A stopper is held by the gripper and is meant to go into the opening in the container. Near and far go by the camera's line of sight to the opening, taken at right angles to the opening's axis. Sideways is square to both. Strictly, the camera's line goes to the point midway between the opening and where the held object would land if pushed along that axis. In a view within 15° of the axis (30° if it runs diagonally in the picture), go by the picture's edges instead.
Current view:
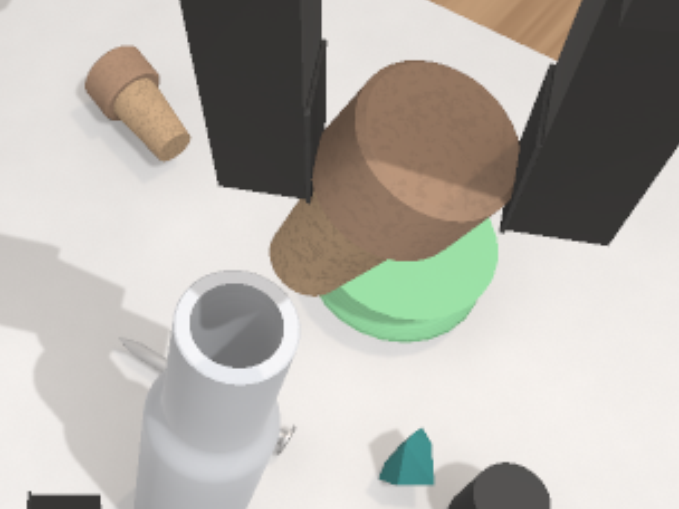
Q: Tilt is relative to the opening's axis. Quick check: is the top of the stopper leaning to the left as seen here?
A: No.
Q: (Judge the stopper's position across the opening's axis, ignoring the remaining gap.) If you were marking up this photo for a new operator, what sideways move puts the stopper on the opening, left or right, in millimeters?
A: Left, 8.0 mm
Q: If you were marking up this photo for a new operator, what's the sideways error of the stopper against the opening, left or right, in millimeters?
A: Right, 8.0 mm
